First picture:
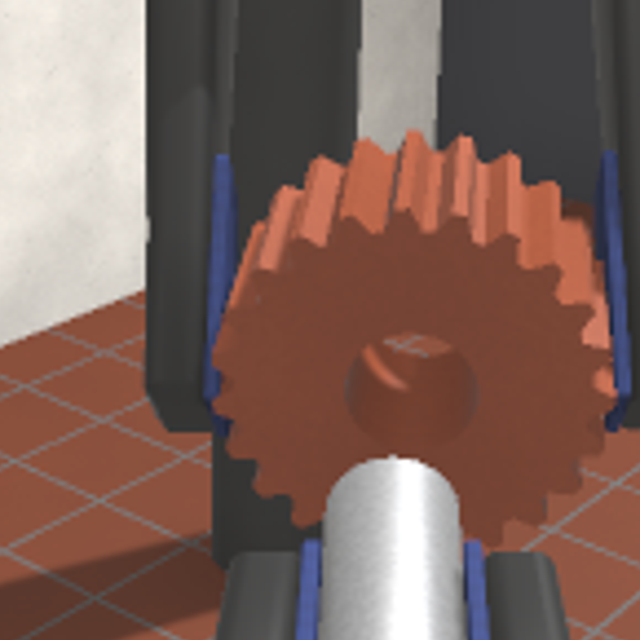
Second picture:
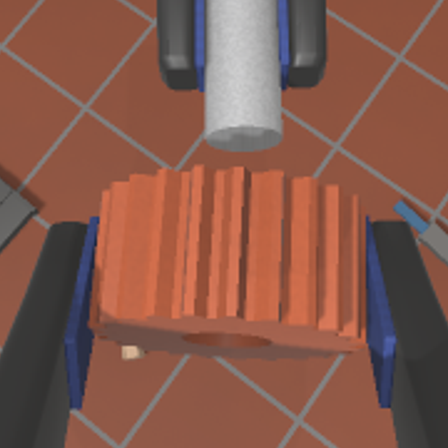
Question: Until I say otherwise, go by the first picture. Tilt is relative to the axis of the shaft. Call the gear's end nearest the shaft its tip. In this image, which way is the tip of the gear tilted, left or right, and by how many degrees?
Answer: Left, 4 degrees
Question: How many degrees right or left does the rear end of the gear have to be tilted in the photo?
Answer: 4° left.
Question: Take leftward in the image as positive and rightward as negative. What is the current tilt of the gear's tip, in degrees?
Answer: 4°
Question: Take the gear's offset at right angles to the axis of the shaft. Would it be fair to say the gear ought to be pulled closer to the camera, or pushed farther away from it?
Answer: pushed
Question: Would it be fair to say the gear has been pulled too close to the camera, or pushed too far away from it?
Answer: pulled
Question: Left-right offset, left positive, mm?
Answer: -1.6 mm
